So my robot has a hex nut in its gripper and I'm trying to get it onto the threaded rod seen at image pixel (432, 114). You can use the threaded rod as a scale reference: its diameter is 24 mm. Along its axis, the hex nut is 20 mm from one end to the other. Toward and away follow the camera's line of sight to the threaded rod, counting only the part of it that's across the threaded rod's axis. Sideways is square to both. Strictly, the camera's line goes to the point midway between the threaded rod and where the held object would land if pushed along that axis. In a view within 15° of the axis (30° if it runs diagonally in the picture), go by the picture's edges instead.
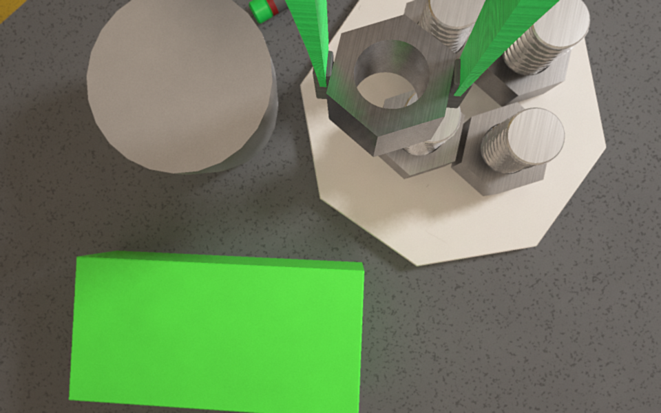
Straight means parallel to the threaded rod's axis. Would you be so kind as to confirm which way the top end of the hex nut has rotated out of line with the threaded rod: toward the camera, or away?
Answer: Away
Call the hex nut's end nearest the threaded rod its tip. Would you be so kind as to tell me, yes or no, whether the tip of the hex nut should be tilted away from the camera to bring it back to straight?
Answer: Yes
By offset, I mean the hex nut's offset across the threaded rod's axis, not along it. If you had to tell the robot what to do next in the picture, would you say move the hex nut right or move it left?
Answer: I'd say move it right.
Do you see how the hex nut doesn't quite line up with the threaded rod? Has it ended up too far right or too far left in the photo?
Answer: It's ended up too far left.
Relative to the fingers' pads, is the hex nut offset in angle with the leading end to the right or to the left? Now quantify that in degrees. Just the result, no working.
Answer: 0°
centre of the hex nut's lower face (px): [385, 102]
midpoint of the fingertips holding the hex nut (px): [387, 92]
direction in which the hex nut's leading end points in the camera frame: [0.04, 0.19, 0.98]
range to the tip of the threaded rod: 16.7 cm
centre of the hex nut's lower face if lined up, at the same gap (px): [439, 106]
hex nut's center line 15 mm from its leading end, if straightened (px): [389, 89]
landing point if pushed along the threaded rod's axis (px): [382, 110]
